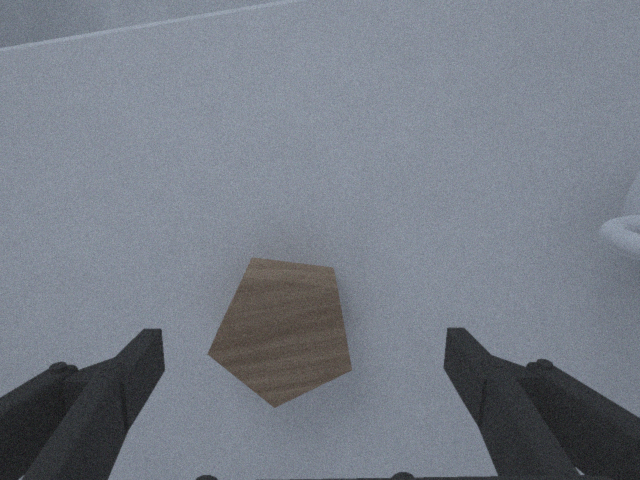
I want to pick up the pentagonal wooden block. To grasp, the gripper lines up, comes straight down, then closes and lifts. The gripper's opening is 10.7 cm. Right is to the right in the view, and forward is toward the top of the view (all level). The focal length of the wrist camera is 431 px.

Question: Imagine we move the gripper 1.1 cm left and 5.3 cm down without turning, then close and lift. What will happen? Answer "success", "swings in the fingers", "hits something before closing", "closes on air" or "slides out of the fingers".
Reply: success

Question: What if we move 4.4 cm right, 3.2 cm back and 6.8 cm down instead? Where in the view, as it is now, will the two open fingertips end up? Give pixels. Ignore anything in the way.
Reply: (289, 340) and (481, 339)
